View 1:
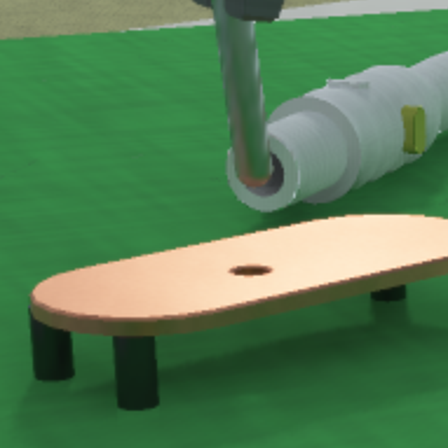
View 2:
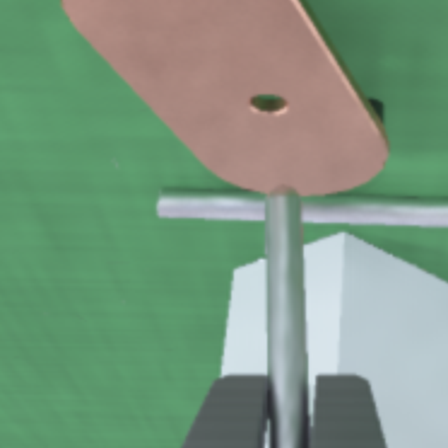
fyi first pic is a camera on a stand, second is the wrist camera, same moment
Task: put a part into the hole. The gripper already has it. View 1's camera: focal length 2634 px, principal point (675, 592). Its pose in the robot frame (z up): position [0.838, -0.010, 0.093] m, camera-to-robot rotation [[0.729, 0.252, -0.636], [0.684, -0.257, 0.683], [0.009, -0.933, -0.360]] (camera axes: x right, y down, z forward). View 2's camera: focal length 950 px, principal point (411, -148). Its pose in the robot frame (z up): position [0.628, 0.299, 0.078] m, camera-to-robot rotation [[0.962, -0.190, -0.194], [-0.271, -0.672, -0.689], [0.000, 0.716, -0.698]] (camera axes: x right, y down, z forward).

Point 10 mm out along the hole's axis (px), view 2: (260, 174)
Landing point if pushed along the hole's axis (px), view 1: (260, 275)
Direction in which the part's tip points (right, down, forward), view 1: [0.05, 0.86, 0.50]
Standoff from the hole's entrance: 11.5 mm

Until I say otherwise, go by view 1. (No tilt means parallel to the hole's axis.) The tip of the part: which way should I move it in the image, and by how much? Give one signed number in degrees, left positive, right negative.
5°

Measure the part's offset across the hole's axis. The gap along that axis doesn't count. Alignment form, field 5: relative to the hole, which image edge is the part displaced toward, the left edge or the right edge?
Right edge

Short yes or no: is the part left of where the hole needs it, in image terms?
No
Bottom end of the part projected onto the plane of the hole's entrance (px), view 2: (290, 104)
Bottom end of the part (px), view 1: (256, 185)

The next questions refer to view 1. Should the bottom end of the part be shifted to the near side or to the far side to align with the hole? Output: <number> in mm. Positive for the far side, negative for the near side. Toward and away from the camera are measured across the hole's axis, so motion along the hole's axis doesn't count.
2.9

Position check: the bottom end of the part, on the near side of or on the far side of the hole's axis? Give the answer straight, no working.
Near side

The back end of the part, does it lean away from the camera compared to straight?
No

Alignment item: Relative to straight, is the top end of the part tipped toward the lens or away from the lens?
The top end is tipped 9° toward the lens.
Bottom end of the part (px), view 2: (282, 185)
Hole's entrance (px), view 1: (250, 270)
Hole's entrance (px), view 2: (268, 104)
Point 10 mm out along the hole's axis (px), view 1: (246, 192)
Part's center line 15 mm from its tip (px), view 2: (286, 313)
